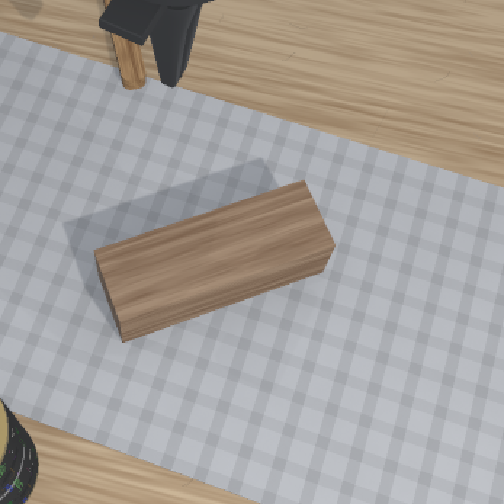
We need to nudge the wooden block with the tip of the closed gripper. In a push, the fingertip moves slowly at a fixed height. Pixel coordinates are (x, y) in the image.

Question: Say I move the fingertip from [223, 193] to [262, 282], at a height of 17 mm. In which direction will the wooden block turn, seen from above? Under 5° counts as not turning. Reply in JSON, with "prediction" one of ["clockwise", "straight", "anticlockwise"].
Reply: {"prediction": "clockwise"}
